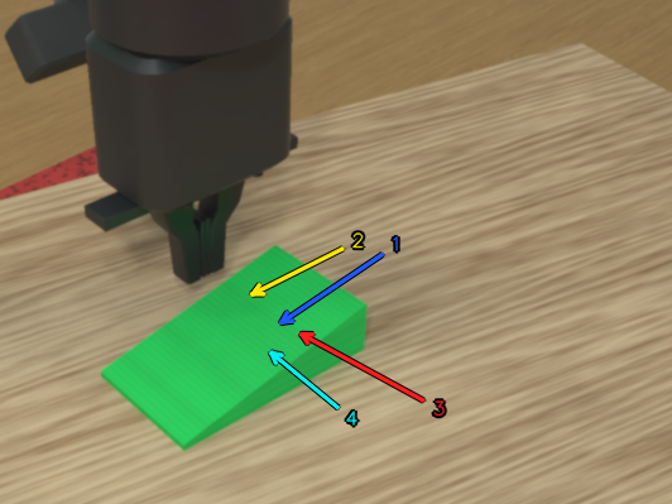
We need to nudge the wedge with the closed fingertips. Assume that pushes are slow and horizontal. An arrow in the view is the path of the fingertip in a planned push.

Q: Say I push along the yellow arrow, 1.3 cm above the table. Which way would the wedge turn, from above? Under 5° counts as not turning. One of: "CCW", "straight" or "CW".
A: CCW
